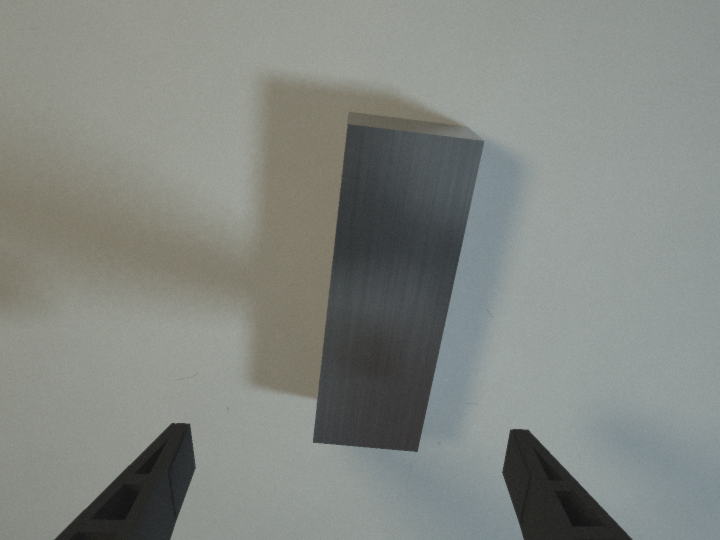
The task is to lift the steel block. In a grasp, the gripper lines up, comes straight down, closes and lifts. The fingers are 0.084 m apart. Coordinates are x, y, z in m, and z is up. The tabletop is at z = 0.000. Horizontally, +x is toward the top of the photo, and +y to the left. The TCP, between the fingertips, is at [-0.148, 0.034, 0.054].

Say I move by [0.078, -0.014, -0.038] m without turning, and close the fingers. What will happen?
It swings in the fingers, since they grip too far from its center of mass.

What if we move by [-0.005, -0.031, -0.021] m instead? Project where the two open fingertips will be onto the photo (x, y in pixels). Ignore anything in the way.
[315, 410] and [586, 415]
